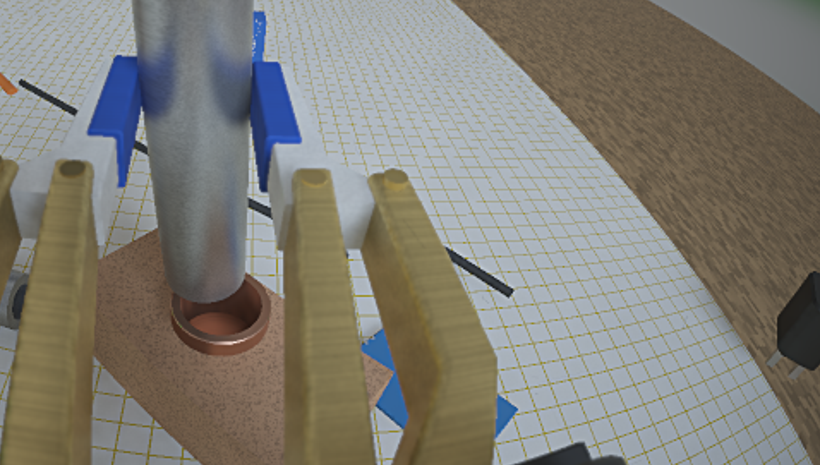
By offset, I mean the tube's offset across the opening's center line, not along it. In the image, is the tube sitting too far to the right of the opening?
No
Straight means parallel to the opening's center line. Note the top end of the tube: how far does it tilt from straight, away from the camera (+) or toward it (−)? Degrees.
-6°
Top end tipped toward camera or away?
toward
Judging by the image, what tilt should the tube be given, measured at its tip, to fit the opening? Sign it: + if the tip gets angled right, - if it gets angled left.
-3°
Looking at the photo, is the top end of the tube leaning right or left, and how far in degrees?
Left, 3°
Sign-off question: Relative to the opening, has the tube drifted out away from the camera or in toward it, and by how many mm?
Out away from the camera, 5.9 mm
